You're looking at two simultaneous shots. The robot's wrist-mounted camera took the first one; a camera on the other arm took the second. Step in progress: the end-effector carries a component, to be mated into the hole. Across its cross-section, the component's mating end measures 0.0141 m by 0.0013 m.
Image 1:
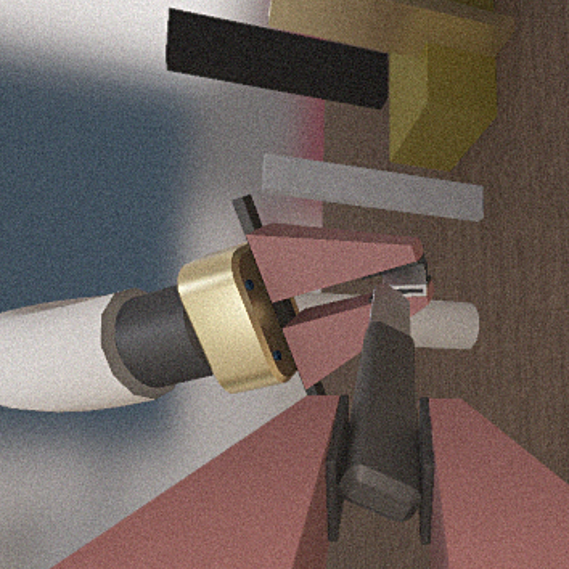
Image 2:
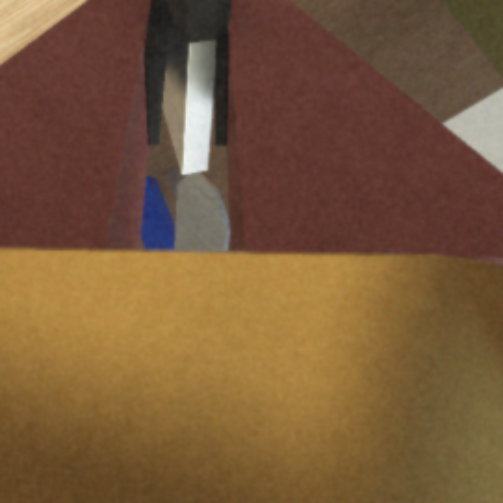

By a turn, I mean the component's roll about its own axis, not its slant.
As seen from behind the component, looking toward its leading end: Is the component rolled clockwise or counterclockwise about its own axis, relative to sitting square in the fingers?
clockwise
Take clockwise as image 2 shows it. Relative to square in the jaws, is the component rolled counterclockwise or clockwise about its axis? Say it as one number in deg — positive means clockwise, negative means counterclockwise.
-26
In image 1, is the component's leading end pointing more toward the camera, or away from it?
away
